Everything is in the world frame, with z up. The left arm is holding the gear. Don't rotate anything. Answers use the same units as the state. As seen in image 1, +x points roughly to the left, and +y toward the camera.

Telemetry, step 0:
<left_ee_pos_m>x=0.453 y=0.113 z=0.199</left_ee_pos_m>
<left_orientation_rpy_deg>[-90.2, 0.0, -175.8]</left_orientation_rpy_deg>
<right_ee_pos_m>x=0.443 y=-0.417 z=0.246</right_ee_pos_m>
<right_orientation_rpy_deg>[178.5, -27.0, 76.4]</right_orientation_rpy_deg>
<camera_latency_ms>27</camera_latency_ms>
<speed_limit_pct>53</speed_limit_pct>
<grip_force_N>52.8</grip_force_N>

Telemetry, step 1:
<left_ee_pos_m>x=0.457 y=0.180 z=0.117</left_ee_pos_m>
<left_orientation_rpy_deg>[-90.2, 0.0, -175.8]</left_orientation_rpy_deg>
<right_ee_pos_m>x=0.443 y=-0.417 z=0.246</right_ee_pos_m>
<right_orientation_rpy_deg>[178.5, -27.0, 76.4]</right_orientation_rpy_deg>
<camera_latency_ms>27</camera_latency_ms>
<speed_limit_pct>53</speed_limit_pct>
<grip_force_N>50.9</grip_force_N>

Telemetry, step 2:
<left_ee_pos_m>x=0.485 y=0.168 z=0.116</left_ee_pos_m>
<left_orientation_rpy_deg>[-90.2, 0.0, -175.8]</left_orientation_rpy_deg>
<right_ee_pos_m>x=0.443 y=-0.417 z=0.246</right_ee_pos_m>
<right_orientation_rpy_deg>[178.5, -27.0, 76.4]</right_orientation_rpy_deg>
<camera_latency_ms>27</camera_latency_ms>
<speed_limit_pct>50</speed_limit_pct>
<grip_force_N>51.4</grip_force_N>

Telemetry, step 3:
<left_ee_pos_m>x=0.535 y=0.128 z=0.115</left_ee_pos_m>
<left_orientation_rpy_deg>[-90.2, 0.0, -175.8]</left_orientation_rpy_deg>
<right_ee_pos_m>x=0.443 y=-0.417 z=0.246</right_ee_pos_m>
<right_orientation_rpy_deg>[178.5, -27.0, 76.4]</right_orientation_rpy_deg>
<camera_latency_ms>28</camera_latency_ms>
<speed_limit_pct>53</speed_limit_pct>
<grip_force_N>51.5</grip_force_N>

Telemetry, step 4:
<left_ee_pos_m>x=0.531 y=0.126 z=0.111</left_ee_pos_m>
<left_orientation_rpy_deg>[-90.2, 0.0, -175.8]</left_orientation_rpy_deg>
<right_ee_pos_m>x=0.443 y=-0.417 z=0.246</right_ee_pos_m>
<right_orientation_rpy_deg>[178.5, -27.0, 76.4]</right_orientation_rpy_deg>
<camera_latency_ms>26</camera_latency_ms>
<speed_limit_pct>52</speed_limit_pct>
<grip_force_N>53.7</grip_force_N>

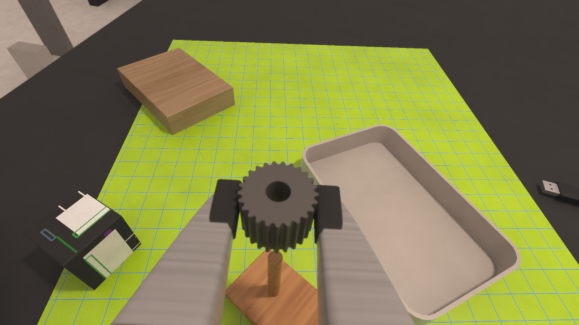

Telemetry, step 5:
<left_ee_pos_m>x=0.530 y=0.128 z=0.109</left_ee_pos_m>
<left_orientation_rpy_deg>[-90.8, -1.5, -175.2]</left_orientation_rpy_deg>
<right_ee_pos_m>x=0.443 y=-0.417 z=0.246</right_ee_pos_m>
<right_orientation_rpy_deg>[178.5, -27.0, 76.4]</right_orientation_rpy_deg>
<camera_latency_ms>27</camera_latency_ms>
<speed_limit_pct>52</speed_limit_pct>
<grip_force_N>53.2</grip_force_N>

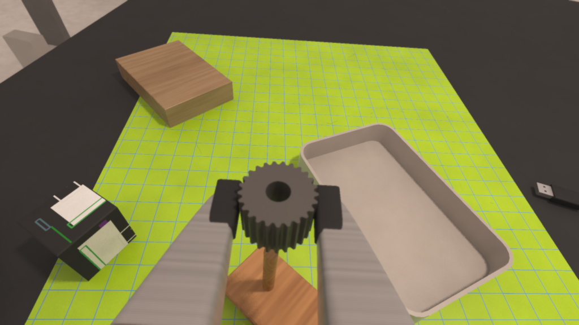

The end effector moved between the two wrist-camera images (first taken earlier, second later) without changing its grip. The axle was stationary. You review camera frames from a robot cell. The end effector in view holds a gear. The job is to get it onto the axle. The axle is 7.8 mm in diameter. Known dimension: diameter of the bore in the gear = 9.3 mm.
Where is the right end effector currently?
x=0.443 y=-0.417 z=0.246

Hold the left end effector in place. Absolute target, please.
x=0.530 y=0.128 z=0.109

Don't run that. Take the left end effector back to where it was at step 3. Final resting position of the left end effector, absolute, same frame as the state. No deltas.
x=0.535 y=0.128 z=0.115
